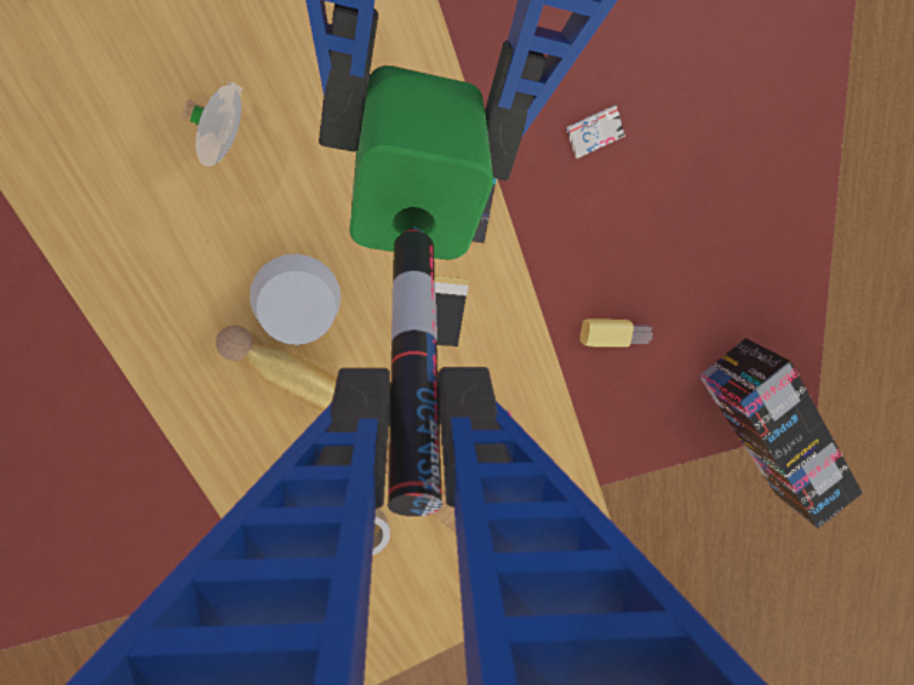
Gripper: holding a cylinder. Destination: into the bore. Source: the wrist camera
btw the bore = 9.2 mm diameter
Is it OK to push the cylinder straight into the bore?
Yes. It's lined up and straight, so push it straight in.
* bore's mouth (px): [413, 224]
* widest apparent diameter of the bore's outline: 41 px
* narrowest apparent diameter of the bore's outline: 31 px
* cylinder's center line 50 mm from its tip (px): [414, 425]
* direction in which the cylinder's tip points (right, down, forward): [-0.04, -0.79, 0.61]
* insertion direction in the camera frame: [-0.04, -0.79, 0.61]
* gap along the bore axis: 0.0018 m
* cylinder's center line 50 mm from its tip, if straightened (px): [414, 425]
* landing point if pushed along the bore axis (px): [413, 224]
